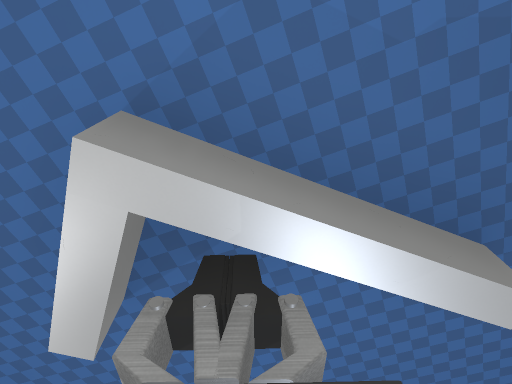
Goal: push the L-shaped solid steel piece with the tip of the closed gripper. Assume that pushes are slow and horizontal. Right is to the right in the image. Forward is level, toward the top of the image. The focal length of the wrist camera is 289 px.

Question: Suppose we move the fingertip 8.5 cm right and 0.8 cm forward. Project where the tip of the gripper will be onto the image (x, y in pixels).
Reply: [436, 254]

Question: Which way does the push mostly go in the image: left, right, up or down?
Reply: right

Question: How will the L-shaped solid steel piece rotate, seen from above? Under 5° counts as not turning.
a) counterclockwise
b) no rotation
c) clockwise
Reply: a
